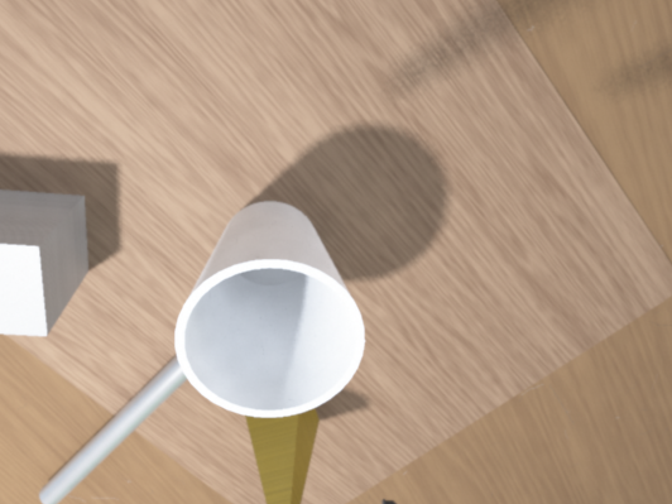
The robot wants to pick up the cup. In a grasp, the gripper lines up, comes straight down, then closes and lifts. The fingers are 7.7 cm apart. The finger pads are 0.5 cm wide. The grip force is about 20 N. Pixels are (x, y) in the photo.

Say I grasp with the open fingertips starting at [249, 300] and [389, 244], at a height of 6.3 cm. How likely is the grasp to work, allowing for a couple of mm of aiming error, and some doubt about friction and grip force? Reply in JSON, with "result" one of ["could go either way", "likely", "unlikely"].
{"result": "likely"}
